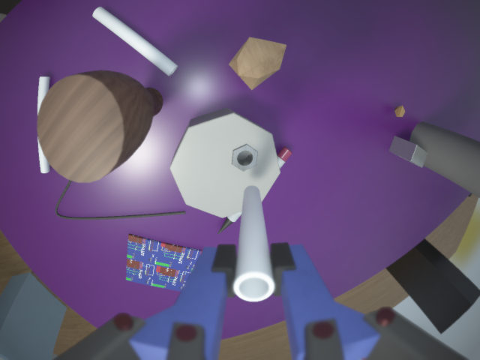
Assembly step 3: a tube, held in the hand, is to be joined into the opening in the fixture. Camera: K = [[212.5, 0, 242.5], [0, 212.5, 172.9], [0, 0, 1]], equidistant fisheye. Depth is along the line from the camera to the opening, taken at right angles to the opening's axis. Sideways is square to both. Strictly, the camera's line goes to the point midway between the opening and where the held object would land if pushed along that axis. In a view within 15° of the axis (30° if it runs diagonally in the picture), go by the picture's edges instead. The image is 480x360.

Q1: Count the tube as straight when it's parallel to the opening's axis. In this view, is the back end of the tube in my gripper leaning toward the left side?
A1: Yes

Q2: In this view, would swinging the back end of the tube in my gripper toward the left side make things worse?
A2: Yes

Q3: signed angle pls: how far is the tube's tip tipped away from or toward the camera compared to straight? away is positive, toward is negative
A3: +17°

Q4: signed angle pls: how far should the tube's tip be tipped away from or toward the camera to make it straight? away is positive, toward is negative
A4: -17°

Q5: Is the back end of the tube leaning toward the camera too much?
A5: Yes

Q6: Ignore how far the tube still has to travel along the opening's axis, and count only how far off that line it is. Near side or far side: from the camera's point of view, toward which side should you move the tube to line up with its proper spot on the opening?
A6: Near side
